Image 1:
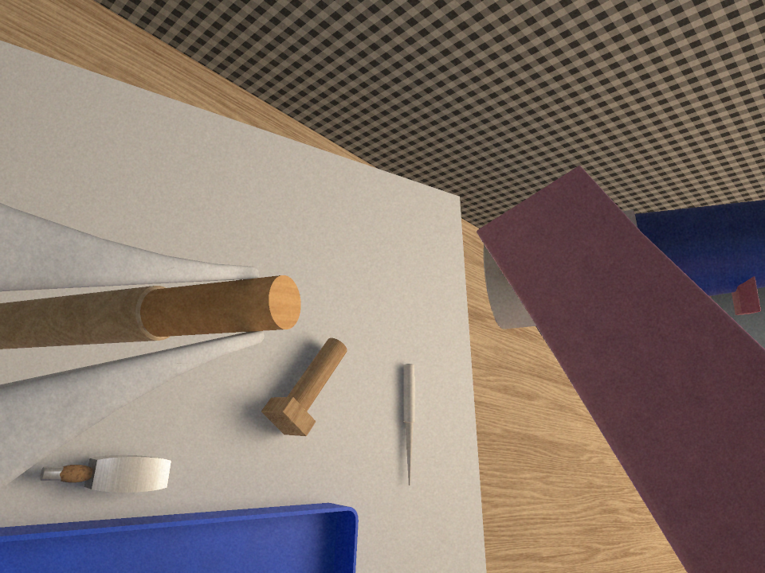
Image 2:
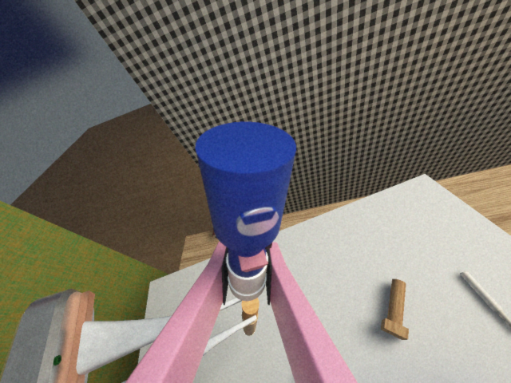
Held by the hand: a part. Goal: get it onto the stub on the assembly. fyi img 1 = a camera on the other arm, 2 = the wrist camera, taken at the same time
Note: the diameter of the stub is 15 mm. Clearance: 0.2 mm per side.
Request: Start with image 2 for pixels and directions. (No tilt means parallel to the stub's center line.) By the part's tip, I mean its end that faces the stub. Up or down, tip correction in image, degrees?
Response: Up 3°
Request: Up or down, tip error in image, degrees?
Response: Down 3°
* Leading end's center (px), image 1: (496, 279)
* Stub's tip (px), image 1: (285, 302)
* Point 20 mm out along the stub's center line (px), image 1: (349, 296)
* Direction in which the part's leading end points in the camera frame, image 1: [-0.91, 0.13, 0.40]
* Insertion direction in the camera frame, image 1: [-0.90, 0.08, 0.42]
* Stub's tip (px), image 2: (250, 303)
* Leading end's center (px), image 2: (247, 280)
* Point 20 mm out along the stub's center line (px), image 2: (250, 297)
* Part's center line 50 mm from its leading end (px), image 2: (247, 235)
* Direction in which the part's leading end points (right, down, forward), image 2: [-0.03, 0.72, 0.69]
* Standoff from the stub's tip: 0.0591 m
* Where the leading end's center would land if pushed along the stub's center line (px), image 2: (247, 303)
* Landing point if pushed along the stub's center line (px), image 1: (280, 298)
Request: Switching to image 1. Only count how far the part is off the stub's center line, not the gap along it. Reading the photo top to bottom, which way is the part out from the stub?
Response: Toward the top
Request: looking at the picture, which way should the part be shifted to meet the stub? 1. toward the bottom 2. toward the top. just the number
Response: 1
